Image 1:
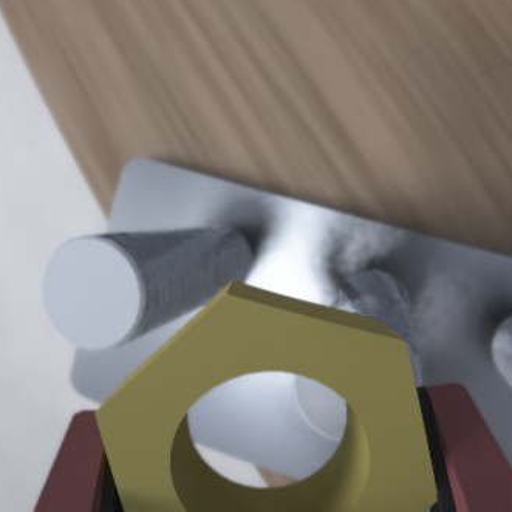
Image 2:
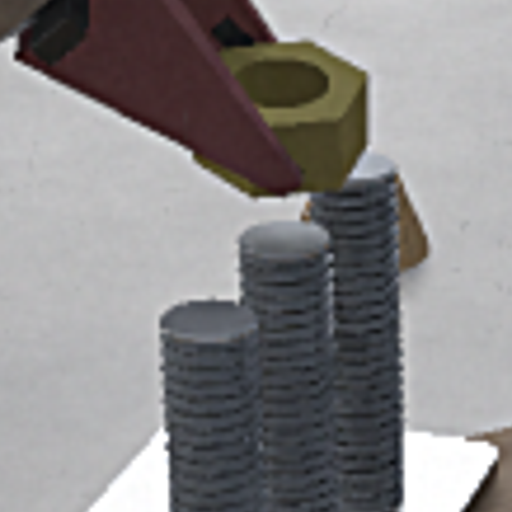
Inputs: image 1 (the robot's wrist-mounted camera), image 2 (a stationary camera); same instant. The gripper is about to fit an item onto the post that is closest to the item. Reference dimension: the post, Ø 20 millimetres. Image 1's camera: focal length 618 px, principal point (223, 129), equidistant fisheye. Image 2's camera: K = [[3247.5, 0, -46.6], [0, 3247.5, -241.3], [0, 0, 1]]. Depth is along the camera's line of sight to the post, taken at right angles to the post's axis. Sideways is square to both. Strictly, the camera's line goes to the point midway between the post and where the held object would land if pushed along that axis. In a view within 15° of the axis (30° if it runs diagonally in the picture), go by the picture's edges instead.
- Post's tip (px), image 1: (356, 385)
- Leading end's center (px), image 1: (267, 417)
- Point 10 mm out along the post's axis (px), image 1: (352, 406)
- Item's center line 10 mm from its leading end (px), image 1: (268, 443)
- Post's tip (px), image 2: (284, 236)
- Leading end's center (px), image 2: (282, 153)
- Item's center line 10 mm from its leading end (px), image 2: (281, 112)
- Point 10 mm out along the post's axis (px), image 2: (282, 190)
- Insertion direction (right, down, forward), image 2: [0.06, 0.97, 0.22]
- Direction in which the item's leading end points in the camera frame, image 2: [0.06, 0.91, 0.42]
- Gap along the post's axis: 0.0142 m
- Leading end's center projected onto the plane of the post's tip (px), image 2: (284, 218)
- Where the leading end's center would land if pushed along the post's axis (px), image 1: (286, 387)
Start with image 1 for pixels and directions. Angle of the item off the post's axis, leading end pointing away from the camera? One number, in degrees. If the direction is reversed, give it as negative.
6
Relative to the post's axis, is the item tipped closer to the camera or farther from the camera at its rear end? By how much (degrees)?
6 deg closer
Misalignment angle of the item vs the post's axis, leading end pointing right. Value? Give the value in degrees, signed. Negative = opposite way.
-11
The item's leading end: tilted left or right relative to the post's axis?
Left
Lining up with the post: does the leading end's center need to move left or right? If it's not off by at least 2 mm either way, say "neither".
Right
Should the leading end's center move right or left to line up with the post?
Right
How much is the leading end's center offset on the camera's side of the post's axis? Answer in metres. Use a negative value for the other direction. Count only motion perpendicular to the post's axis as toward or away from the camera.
-0.0041
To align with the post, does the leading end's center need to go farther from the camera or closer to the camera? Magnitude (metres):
0.0041 m closer
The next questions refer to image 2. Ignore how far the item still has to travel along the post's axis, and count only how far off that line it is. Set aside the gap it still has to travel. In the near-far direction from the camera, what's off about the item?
It's too far from the camera.
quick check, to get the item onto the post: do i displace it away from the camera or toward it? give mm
toward the camera, 10.4 mm
